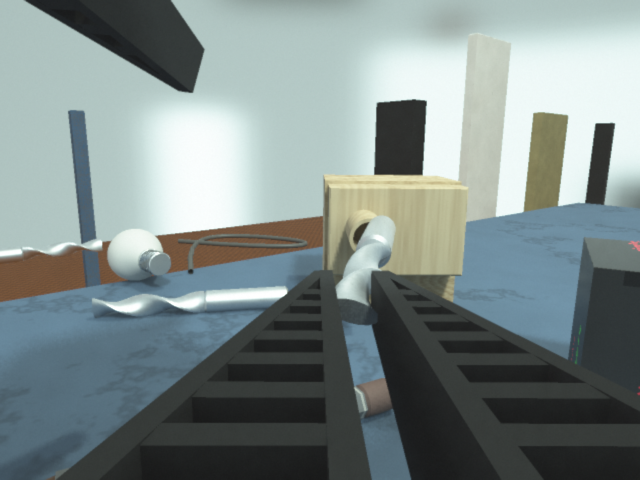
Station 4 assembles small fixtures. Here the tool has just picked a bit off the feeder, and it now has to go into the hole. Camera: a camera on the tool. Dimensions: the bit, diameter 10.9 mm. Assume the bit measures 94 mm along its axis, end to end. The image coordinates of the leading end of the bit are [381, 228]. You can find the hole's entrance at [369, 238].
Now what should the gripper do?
Swing the bit's back end 12 deg to the right, pivoting on its leading end. Move the bit 3.6 mm to the left and 5.7 mm toward the bottom of the picture. Then guide it straight in.
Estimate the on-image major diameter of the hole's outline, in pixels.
33 px
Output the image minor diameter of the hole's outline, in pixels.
32 px
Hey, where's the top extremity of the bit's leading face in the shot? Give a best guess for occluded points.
[382, 217]
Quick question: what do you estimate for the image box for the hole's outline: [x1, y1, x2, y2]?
[353, 222, 385, 254]
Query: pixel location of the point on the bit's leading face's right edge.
[392, 229]
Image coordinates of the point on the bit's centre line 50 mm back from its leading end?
[371, 258]
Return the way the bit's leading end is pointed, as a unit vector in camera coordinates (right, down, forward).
[0.19, -0.20, 0.96]
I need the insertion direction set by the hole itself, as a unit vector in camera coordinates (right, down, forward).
[-0.01, -0.20, 0.98]
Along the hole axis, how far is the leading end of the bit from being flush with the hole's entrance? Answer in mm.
Hard to tell from nearly end-on: probably 0 to 15 mm. A look from the side would settle it.
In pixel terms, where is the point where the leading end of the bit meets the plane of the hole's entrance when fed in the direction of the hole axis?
[378, 224]
